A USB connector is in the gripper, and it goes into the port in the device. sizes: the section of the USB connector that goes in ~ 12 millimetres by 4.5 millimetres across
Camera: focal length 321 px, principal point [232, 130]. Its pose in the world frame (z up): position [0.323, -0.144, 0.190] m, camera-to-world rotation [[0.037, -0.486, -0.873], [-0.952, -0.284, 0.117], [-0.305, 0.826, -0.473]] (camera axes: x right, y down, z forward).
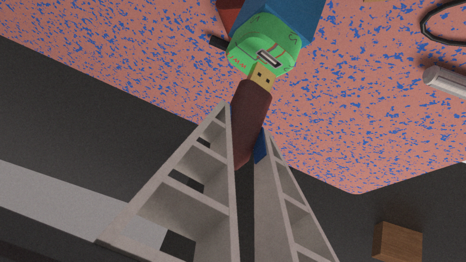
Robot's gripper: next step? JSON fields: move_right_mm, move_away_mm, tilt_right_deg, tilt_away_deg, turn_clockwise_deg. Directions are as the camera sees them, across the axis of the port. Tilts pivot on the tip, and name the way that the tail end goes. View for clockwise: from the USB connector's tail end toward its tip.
{"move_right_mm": 0.0, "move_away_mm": -0.2, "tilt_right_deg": 0, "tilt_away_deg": 0, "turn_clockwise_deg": 0}

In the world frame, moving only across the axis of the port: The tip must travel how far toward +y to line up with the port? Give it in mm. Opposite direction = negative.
0

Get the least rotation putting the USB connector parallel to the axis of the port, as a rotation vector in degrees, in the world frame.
[0, 0, 0]

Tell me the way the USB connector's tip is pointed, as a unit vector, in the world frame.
[0.08, -0.05, -1.00]

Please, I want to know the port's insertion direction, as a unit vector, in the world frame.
[0.08, -0.05, -1.00]

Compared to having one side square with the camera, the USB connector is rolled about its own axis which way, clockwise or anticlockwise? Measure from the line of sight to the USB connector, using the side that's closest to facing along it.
Clockwise
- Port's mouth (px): [269, 58]
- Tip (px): [264, 69]
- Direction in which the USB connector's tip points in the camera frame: [0.36, -0.85, 0.39]
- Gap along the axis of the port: 7 mm
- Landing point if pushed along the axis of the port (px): [269, 59]
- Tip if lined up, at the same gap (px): [264, 69]
